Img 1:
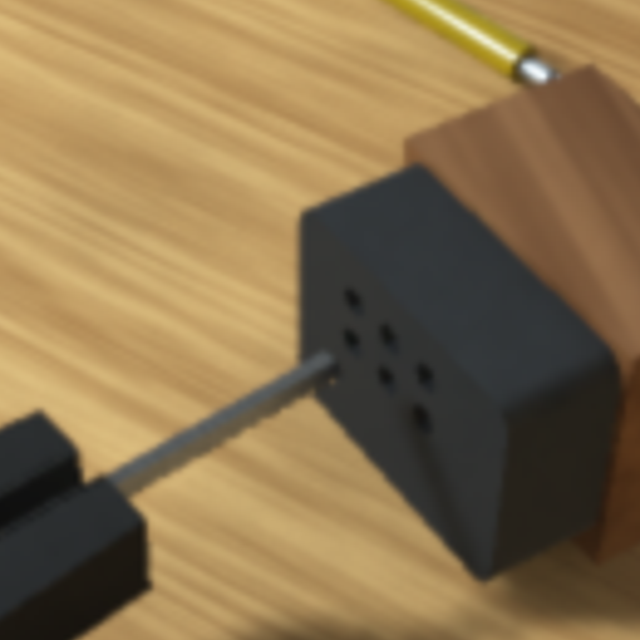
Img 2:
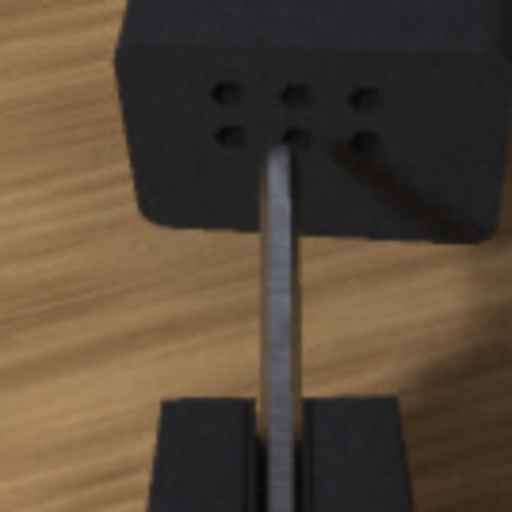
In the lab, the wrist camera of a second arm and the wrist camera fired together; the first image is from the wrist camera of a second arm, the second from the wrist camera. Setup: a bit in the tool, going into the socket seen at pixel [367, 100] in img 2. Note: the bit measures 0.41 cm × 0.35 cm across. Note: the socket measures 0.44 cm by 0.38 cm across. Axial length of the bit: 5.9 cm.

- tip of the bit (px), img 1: (331, 364)
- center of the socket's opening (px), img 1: (426, 378)
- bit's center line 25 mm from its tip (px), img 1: (162, 460)
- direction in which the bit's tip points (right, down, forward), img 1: [0.76, -0.45, 0.47]
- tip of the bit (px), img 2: (279, 155)
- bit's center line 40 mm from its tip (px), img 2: (281, 488)
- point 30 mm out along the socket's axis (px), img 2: (348, 327)
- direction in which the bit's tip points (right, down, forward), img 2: [0.03, -0.76, 0.65]
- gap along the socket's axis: 7.4 mm
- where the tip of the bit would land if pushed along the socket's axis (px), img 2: (286, 105)
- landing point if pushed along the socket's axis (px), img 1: (382, 341)
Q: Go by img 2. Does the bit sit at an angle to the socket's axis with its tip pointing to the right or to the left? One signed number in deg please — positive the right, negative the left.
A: -5.8
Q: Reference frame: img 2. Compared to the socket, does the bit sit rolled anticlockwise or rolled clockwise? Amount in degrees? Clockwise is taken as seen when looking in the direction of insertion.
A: Unclear from this view: probably between 5.0° clockwise and 30.0° anticlockwise. A closer look or another angle would help.
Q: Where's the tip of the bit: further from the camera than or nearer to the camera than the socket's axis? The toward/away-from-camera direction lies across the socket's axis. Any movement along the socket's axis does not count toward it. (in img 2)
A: further
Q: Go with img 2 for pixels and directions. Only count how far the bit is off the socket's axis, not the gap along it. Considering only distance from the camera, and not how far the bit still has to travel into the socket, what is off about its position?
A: It is too far from the camera
